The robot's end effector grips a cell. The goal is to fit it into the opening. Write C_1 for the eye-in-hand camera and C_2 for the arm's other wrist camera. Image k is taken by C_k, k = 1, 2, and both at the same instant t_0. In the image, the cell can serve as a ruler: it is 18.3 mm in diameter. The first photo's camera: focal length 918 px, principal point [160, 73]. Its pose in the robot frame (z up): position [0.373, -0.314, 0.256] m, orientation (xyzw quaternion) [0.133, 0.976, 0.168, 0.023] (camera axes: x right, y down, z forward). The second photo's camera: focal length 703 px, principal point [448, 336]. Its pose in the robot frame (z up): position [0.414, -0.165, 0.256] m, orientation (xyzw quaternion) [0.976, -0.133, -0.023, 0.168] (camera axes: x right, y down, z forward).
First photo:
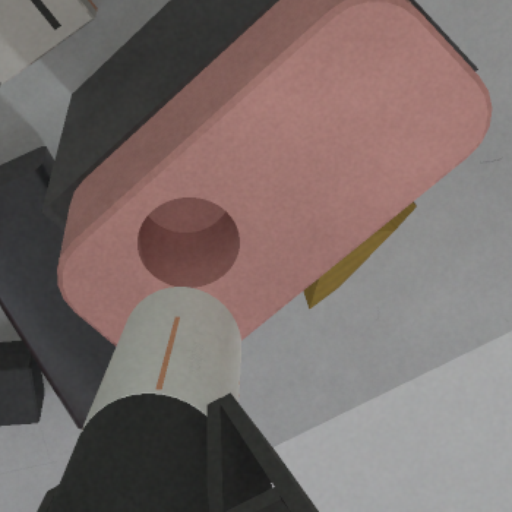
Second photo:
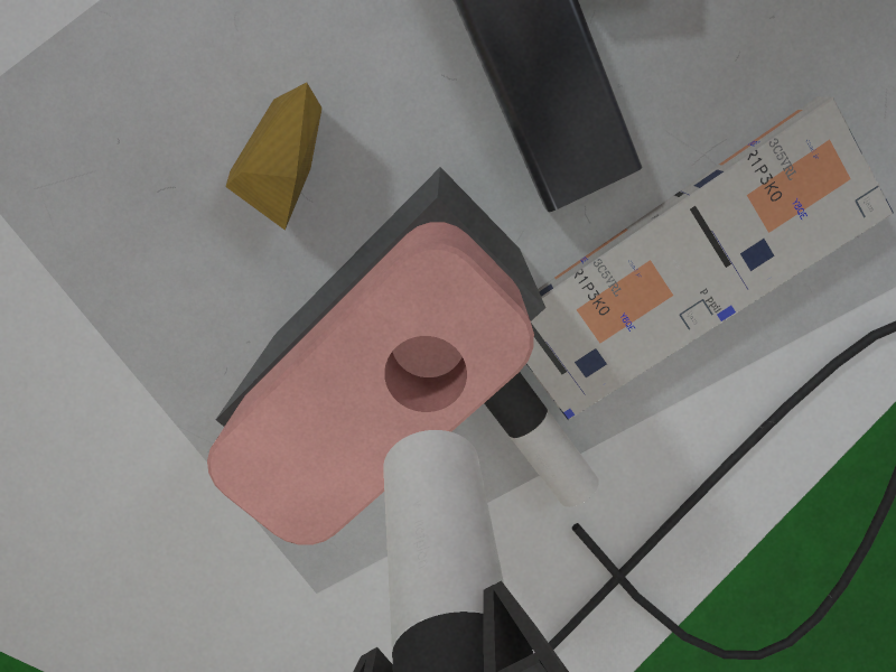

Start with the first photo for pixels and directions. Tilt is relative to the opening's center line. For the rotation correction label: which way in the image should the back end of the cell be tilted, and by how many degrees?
Right, 6°

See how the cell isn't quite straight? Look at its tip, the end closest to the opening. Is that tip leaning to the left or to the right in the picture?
Right

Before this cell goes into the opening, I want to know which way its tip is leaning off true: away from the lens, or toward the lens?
Away from the lens

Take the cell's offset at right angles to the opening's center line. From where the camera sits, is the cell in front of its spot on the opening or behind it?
in front

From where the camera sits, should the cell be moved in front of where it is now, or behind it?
behind

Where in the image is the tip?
[182, 344]

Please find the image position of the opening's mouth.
[188, 243]

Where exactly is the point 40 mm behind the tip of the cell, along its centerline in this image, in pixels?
[150, 480]

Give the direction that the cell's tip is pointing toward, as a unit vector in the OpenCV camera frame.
[0.11, -0.08, 0.99]

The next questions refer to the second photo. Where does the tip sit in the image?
[431, 464]

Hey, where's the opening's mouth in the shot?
[425, 374]

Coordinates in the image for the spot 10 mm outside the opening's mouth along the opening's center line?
[424, 391]

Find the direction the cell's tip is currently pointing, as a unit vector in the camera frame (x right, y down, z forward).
[-0.11, -0.56, 0.82]

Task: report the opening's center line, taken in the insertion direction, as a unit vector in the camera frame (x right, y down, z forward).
[0.00, -0.33, 0.94]

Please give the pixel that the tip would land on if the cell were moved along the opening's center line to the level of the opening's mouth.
[434, 388]

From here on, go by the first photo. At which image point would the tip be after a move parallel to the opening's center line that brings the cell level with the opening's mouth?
[177, 227]

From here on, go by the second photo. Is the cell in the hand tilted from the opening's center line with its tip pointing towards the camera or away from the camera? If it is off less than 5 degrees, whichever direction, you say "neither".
Towards

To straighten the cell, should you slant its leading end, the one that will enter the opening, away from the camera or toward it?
away

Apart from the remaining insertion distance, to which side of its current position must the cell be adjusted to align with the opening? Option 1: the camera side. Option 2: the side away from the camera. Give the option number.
1

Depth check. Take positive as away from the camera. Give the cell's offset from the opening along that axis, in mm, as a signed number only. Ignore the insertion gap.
+3.3
